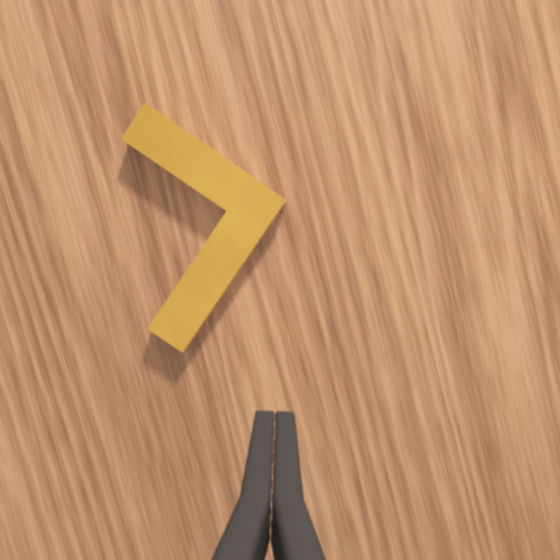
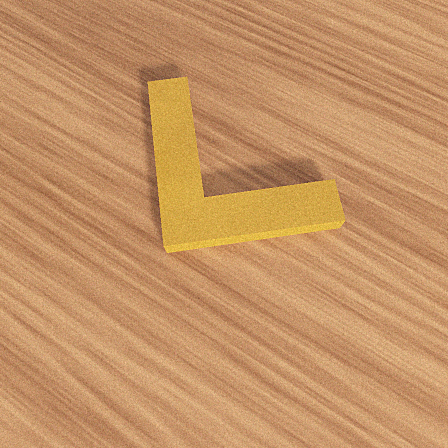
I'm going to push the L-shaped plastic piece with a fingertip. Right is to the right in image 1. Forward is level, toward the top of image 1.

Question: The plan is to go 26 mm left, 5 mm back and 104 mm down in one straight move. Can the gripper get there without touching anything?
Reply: No.
